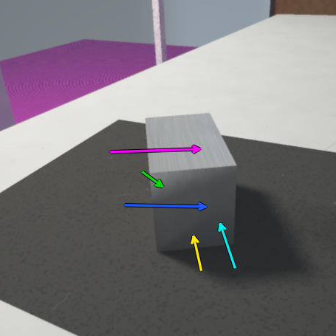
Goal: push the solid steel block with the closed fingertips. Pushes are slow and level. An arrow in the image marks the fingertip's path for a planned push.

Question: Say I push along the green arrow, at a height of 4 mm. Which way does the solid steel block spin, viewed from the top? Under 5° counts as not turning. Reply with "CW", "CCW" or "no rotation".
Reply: no rotation
